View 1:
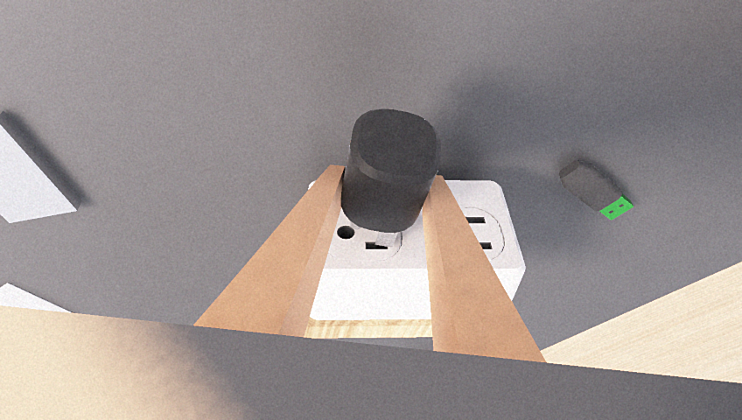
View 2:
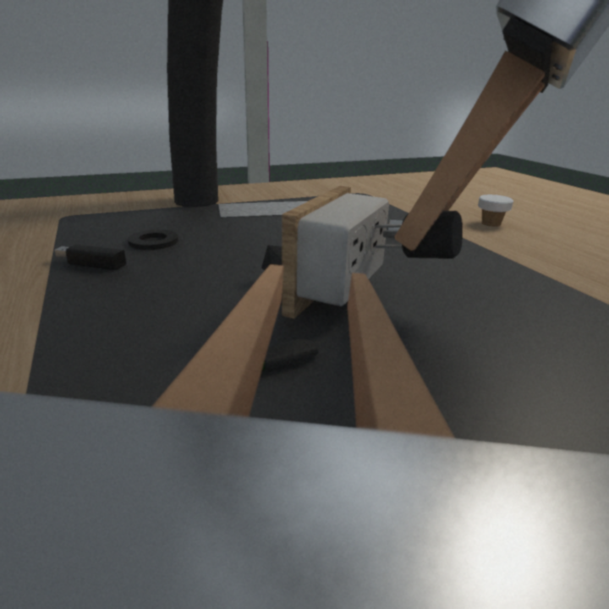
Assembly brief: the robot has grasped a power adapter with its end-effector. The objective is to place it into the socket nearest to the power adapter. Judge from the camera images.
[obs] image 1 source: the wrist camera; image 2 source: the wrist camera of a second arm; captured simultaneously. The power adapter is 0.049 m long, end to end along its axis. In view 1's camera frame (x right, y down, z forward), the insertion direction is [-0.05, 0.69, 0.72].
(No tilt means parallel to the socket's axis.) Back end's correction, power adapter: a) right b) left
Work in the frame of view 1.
b
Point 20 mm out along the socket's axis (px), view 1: (364, 193)
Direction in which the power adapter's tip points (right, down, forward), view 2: [-0.84, -0.07, 0.54]
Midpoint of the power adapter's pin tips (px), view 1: (371, 227)
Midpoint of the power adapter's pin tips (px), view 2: (380, 235)
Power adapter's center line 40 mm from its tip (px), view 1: (391, 160)
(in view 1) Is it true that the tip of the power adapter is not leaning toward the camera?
Yes
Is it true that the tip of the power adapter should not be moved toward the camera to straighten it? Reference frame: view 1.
No
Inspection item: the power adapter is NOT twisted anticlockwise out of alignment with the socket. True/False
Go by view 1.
True
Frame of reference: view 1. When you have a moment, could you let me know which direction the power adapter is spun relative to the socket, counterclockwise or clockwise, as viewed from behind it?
Clockwise
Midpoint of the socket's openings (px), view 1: (361, 232)
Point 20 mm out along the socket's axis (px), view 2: (408, 237)
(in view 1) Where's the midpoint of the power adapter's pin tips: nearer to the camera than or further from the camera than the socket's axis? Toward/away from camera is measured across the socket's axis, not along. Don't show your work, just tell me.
Further
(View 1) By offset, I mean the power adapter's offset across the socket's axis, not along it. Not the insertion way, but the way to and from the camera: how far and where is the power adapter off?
1 mm too far from the camera
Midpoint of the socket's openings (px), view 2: (378, 232)
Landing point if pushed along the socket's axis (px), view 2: (376, 234)
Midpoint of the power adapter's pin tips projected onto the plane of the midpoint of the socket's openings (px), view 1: (371, 231)
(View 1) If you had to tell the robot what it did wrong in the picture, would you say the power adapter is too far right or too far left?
I'd say it's too far right.
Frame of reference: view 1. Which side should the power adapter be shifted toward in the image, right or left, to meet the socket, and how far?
Left, 3 mm
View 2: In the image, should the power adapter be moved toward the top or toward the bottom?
Top
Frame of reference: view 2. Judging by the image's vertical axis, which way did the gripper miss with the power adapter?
Down
